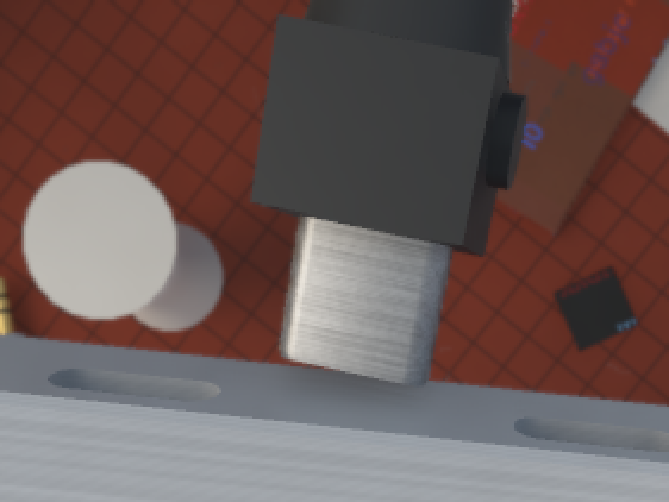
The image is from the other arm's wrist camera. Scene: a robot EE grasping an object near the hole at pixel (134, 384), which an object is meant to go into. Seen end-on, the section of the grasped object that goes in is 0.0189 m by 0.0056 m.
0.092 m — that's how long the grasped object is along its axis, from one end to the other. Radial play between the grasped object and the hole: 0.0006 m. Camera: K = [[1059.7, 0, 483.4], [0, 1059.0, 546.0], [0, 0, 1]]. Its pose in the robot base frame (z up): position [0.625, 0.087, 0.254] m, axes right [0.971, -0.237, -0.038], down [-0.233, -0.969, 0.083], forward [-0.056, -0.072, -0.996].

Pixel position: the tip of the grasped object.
(352, 371)

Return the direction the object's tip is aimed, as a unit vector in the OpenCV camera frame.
[-0.20, 0.95, 0.23]

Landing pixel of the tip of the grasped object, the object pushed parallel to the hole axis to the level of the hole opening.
(352, 385)

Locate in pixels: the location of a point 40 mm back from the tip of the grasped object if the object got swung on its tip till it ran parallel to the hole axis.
(365, 8)

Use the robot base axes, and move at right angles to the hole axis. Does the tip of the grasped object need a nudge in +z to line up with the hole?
yes

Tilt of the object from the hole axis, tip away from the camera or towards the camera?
towards

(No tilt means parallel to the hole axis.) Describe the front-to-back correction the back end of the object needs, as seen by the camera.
Leaning toward the camera

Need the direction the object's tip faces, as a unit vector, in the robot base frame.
[-0.43, -0.89, -0.14]

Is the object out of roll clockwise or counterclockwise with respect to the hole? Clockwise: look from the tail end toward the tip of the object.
clockwise

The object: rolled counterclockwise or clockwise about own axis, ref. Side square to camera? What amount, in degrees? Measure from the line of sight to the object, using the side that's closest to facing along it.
clockwise, 12°

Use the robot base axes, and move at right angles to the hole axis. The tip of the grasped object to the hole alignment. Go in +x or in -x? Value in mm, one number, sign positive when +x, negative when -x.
-23.9

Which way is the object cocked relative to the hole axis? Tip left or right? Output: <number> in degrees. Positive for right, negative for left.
-9

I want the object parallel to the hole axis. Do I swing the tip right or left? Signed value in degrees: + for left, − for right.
-9

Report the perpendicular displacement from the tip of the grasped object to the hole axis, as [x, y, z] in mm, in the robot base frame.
[-23.9, 5.5, 7.4]
